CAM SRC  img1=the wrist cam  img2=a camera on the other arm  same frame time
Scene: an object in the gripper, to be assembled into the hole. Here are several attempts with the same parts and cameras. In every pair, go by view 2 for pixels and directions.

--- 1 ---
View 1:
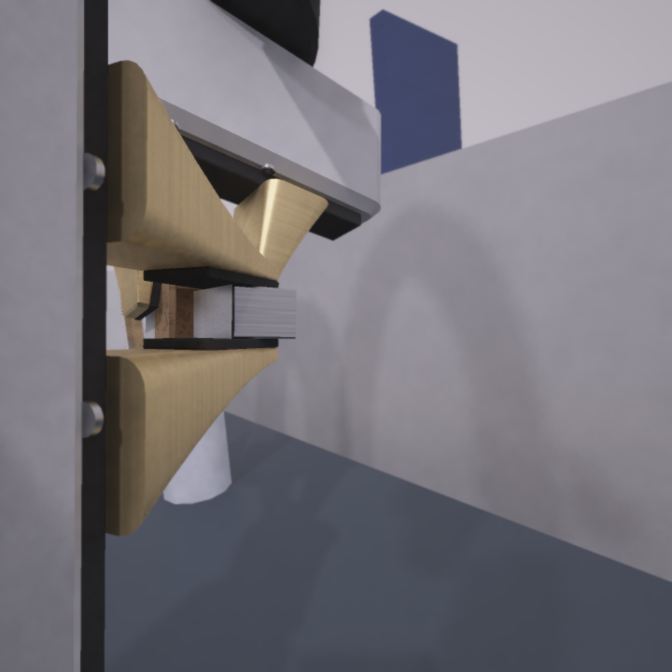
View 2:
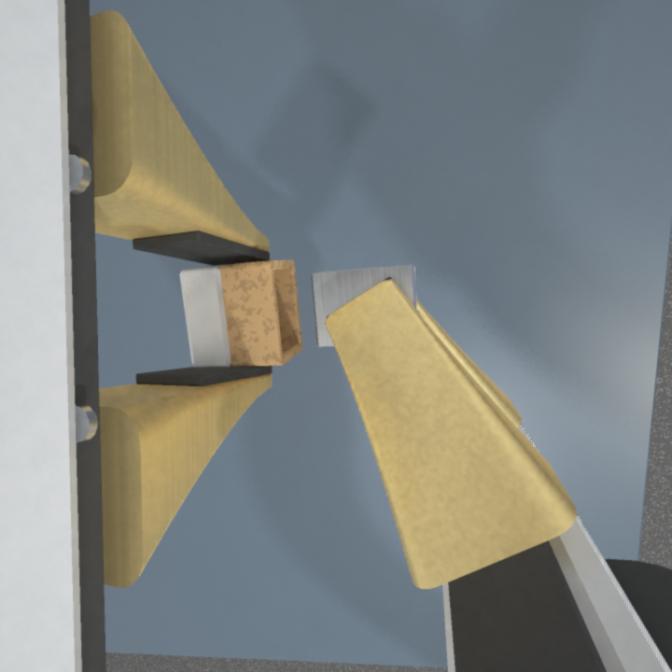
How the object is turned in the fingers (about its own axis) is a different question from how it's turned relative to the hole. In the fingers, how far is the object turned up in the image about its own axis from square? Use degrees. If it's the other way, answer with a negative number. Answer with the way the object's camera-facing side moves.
0

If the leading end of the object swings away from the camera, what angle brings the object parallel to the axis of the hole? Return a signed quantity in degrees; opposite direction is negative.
0

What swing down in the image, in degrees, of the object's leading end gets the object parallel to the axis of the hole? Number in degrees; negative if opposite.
0

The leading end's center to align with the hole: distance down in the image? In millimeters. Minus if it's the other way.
0.0

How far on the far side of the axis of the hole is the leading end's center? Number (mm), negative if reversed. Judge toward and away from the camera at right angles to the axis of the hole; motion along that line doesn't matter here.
0.0
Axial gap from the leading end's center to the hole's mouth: 8.2 mm

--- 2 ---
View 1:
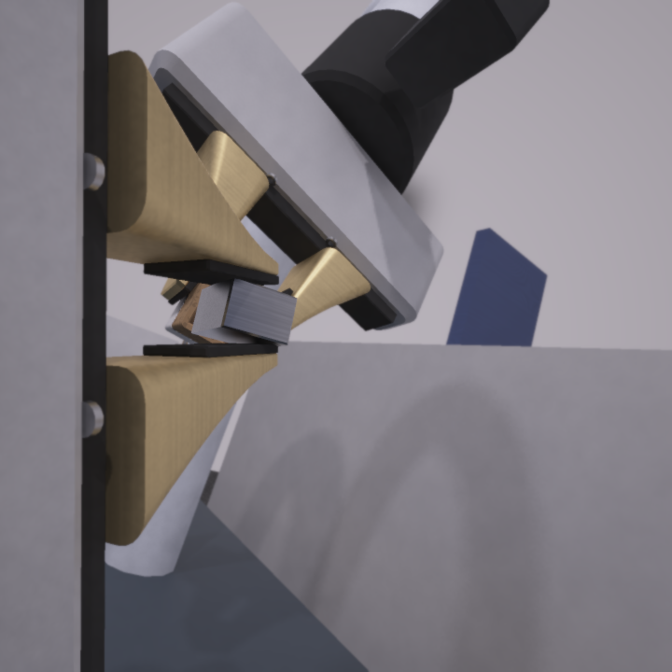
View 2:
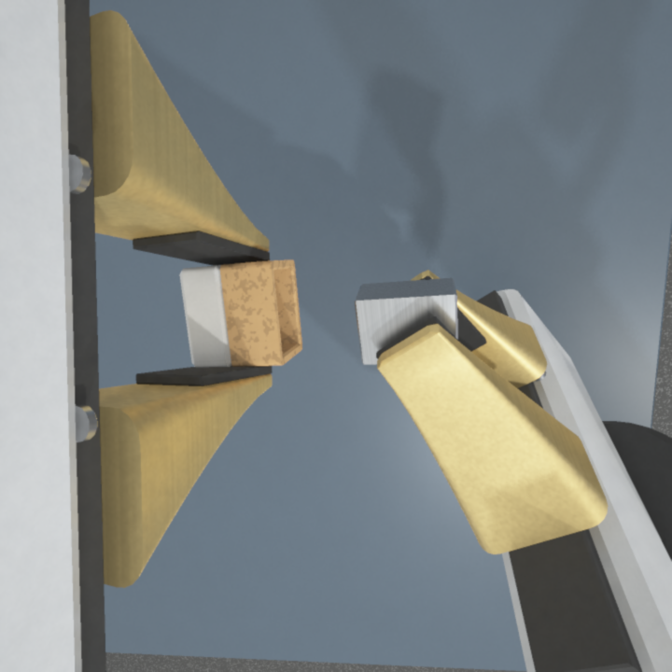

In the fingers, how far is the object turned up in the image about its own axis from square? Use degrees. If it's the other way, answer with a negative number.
14

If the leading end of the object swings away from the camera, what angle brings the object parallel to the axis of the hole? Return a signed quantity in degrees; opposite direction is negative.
-1

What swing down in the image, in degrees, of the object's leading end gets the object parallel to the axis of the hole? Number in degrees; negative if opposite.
0

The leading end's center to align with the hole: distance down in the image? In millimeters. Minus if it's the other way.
-4.8

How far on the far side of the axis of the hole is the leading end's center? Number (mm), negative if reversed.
6.2
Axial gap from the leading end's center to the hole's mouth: 17.7 mm

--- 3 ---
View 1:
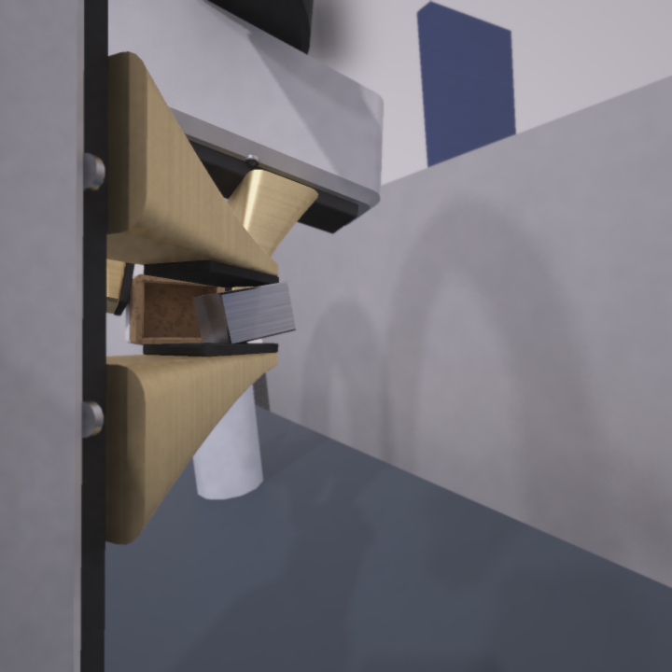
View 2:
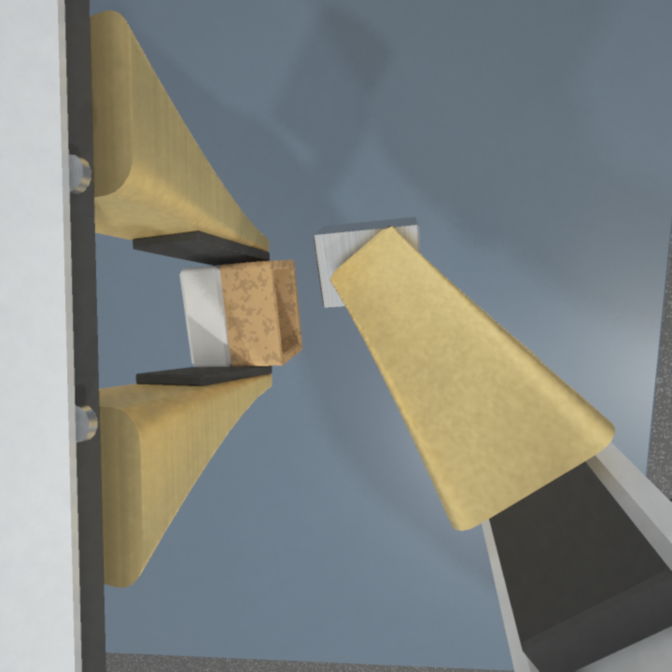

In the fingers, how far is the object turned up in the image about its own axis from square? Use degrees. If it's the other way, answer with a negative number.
-13

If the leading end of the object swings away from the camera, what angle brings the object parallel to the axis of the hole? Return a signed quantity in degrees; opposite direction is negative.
1

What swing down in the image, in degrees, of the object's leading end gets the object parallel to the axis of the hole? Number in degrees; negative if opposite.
0

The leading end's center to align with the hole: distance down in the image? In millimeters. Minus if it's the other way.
10.3
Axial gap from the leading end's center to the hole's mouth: 9.6 mm

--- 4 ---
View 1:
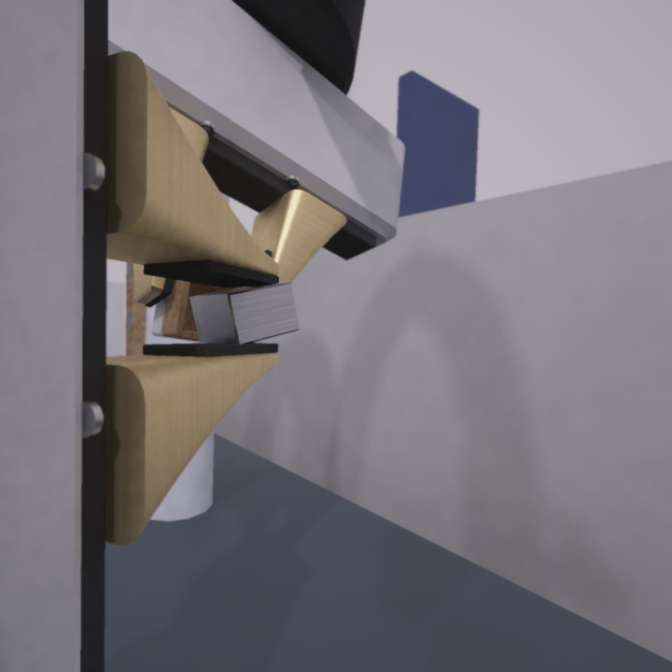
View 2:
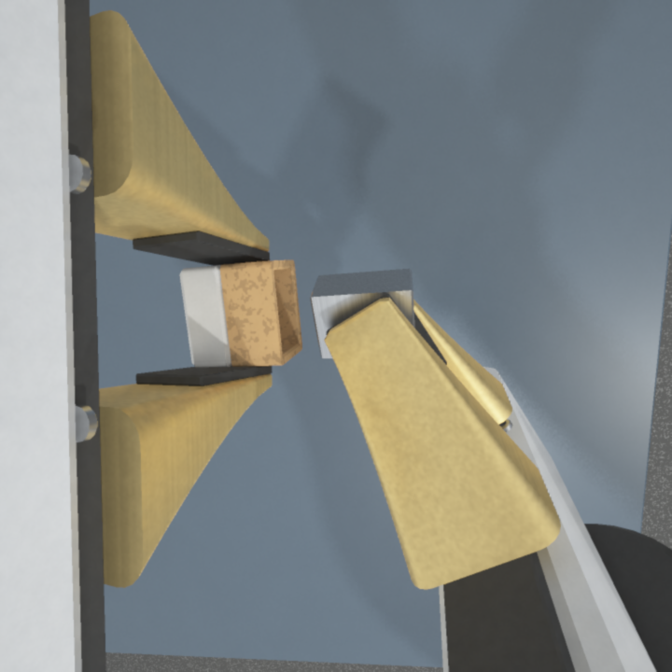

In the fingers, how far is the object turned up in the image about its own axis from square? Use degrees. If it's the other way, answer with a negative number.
-14

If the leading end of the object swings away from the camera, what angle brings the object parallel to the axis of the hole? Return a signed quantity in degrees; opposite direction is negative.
2

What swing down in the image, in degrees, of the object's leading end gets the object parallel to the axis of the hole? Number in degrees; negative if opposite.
0

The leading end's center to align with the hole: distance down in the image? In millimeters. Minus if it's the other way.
-2.3

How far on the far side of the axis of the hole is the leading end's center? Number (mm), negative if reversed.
2.0
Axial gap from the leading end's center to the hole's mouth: 7.4 mm

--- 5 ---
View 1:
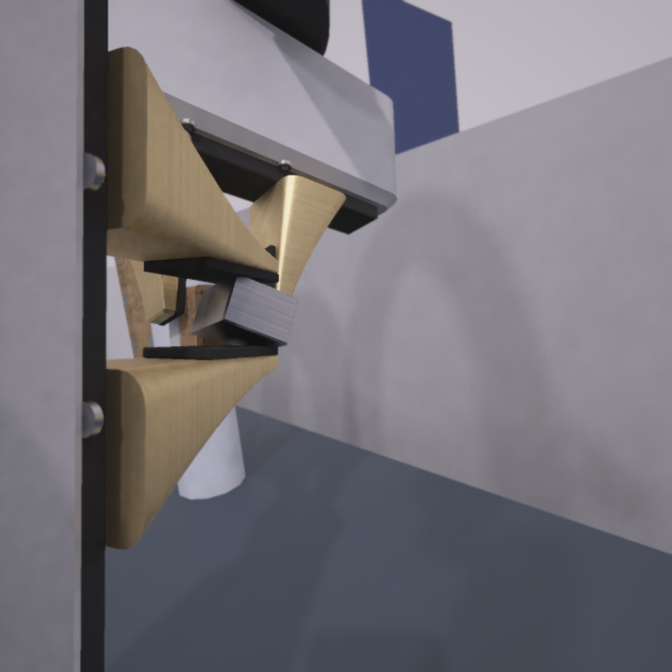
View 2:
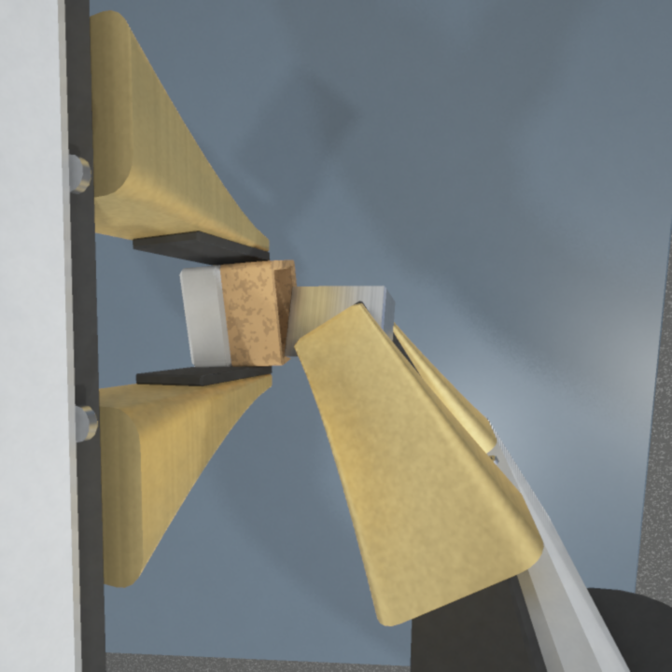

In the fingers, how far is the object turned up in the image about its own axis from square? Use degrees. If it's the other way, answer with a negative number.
19

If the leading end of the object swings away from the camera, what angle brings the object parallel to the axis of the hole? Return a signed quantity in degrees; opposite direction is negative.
-7

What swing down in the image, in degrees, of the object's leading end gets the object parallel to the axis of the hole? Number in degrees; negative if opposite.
4

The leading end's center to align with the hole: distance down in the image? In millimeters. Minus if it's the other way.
-4.5

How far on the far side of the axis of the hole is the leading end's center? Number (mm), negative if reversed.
1.6
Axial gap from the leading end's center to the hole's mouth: 1.6 mm

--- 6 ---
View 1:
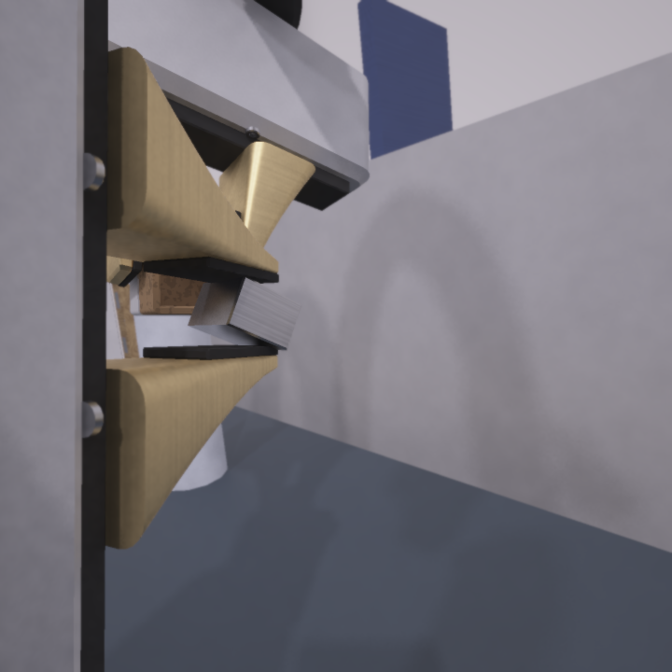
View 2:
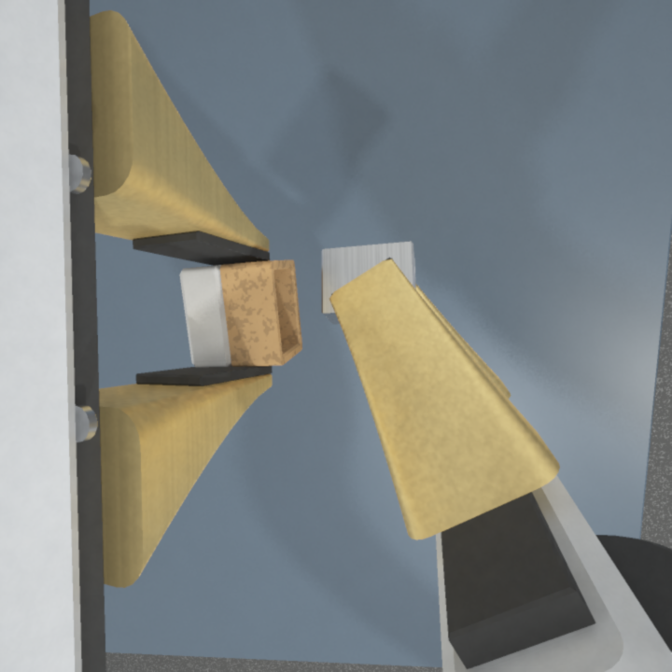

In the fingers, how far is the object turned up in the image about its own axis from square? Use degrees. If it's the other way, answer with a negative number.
20

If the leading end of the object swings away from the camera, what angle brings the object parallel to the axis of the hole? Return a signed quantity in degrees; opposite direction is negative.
0

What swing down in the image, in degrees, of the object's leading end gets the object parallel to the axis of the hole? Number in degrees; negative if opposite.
0

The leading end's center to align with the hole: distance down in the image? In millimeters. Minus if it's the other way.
5.0

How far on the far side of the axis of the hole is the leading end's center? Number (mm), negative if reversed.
10.6
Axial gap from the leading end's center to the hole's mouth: 8.0 mm
